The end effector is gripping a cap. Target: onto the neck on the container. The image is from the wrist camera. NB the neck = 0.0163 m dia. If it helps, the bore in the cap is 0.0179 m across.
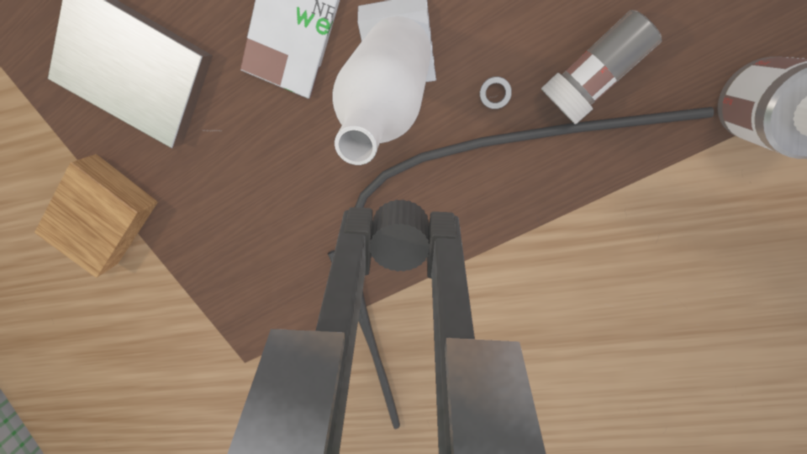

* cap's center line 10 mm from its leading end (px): (400, 237)
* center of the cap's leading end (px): (400, 223)
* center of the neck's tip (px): (355, 146)
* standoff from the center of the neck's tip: 1.1 mm

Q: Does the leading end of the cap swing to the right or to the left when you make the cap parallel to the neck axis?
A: right

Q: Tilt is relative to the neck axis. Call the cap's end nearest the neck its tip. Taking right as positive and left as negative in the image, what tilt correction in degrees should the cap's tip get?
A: 4°
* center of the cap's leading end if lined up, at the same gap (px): (355, 147)
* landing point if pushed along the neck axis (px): (401, 221)
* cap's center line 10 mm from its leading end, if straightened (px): (398, 237)
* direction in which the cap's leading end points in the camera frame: [0.03, -0.56, 0.83]

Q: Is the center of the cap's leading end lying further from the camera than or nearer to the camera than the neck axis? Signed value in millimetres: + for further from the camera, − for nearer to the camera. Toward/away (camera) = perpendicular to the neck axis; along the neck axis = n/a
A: 27.9

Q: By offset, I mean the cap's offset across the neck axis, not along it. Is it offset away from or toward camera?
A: Away

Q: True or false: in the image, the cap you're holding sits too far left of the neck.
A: False

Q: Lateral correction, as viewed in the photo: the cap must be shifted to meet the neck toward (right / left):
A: Left
